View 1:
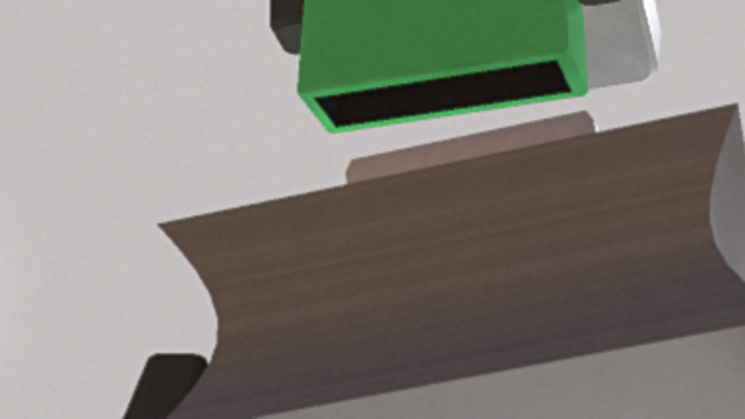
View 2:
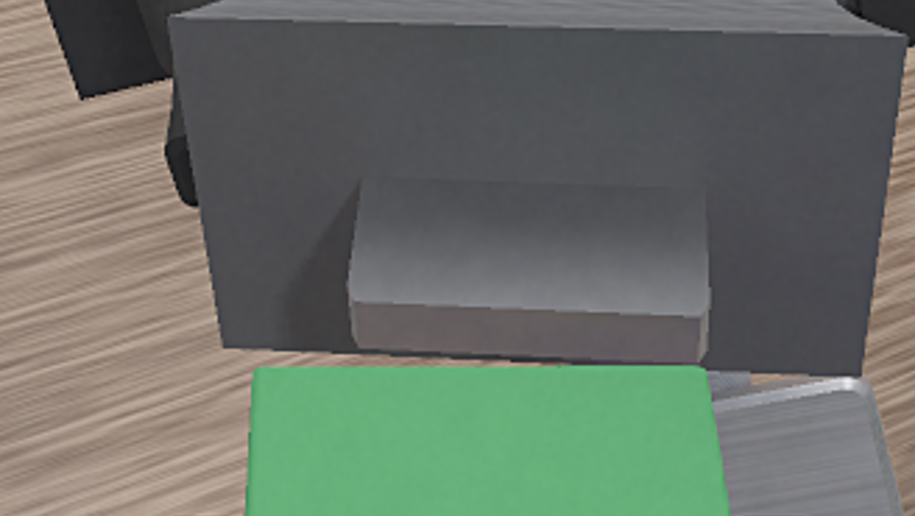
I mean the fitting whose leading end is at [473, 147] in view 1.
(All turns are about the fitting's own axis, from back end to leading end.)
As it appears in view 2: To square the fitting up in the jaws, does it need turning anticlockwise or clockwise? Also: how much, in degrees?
anticlockwise, 15 deg

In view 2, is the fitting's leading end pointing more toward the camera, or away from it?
toward

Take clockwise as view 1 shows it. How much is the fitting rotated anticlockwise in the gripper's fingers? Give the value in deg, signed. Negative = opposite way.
15
